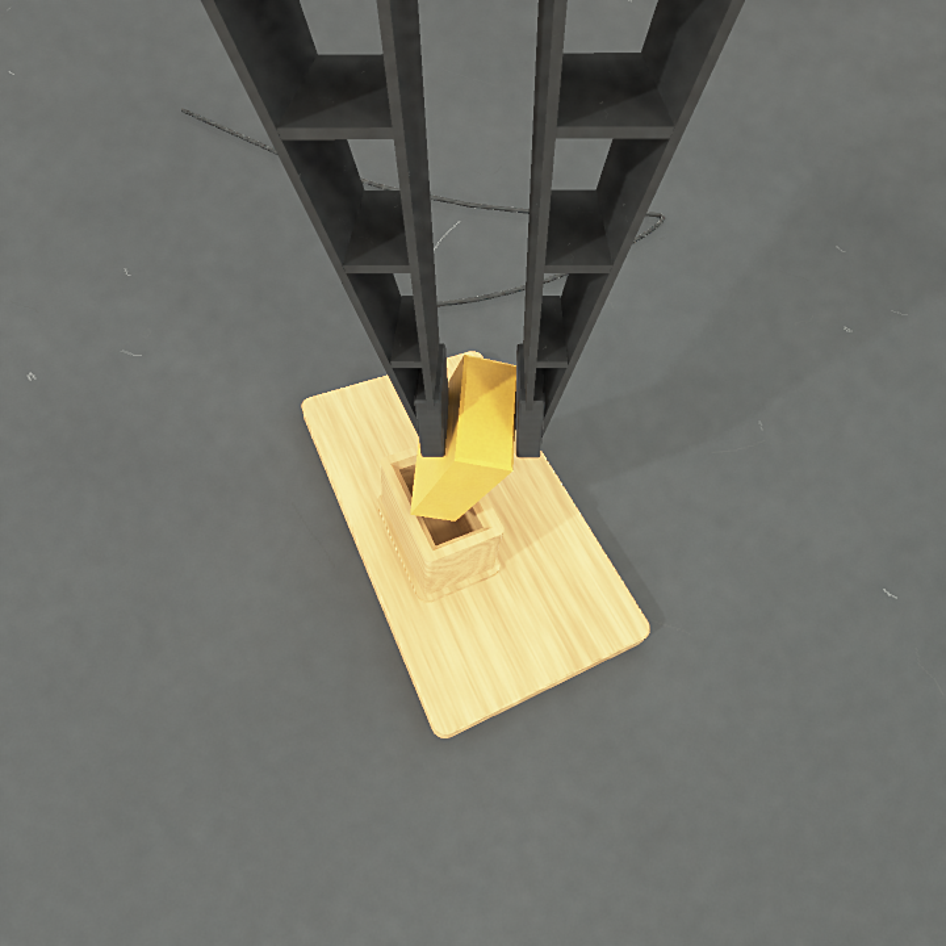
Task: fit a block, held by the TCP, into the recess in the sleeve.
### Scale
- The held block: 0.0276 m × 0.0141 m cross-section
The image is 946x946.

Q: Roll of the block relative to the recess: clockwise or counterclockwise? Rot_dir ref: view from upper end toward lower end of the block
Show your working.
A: Across its lower end, its midline runs from (417, 472) to (455, 479)
Matched to the recess, that would run from (418, 481) to (454, 470)
So it's rolled about 27° clockwise
=> clockwise
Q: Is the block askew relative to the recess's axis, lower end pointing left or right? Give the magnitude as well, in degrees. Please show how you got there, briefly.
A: Lower end at (436, 476)
50 mm back along its center line: (484, 416)
If it were straight, that would be at (444, 368)
The difference has a component of 42.9 px right
At about 4.09 px/mm, that's 42.9 / 4.09 = 10.5 mm
Its upper end leans asin(10.5 / 50) = 12° that way, so its lower end points left
=> 12 degrees left
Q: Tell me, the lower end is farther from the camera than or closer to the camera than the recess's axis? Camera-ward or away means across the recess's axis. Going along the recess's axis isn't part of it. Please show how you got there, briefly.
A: Lower end at (436, 476), recess at (440, 494)
Gap along the axis ≈ 4.5 mm
Pushed straight in, it lands at (435, 483)
Its miss has a component of 10.8 px farther from the camera
Scale that way ≈ 2.69 px/mm
Offset = 10.8 / 2.69 = 4.0 mm
=> farther
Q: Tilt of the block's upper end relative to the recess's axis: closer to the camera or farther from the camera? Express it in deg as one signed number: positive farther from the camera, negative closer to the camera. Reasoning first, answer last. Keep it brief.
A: Lower end at (436, 476)
50 mm back along its center line: (484, 416)
If it were straight, that would be at (444, 368)
The difference has a component of 37.0 px closer to the camera
At about 3.15 px/mm, that's 37.0 / 3.15 = 11.7 mm
Its upper end leans asin(11.7 / 50) = 14° that way, so its lower end points farther from the camera
=> -14
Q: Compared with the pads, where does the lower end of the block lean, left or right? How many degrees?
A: 18 degrees left
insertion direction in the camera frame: [-0.10, 0.54, 0.83]
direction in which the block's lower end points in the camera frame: [-0.30, 0.30, 0.91]
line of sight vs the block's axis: 22 degrees
